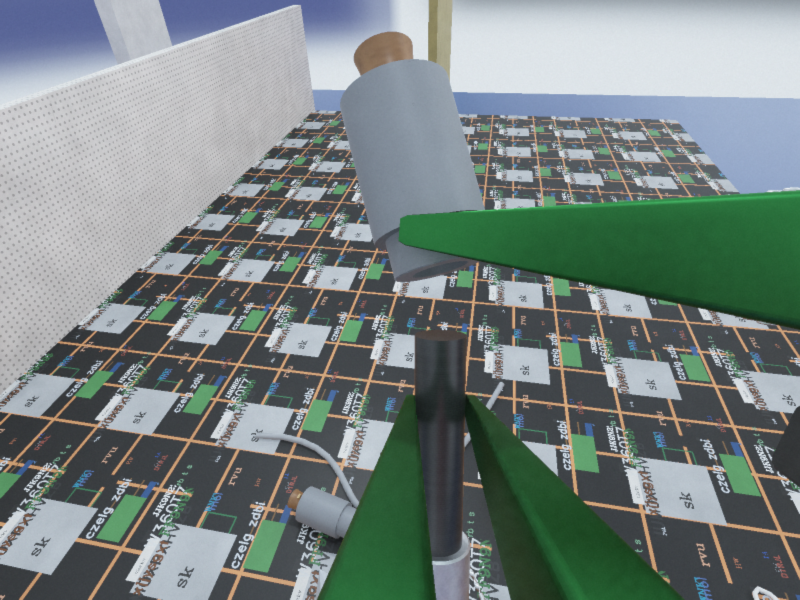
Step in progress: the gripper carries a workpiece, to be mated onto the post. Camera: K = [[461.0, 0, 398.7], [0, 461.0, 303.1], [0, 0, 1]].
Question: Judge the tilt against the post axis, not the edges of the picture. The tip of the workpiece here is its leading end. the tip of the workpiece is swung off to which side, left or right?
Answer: right
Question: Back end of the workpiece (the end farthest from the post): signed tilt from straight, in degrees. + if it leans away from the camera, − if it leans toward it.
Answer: 13°
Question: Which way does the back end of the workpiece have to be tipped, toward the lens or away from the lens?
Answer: Toward the lens
